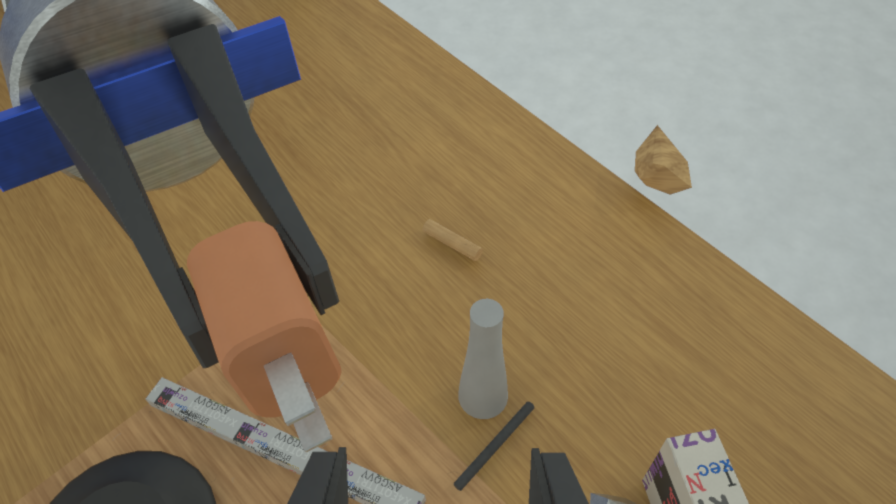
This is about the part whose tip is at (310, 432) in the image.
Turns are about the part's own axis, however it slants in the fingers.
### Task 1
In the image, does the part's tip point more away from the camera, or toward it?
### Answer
Toward
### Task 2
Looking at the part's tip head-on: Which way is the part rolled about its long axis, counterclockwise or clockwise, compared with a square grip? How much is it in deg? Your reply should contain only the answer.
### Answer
Counterclockwise, 4.3°
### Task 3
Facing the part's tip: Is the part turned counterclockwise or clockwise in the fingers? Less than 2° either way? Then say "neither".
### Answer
Counterclockwise
